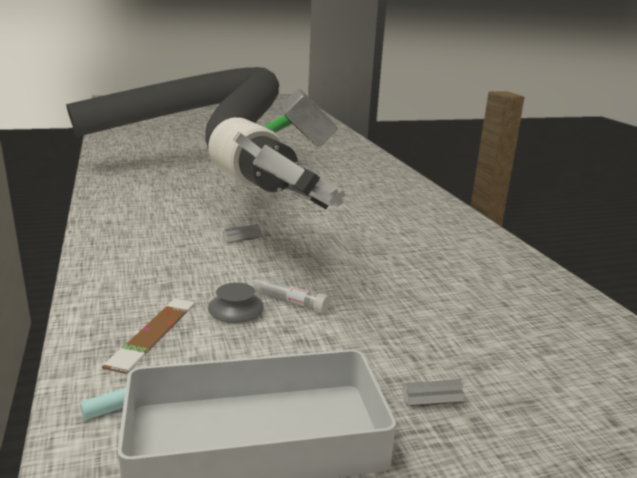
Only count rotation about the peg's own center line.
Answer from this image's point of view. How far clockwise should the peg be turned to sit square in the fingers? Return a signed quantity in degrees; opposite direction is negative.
-22
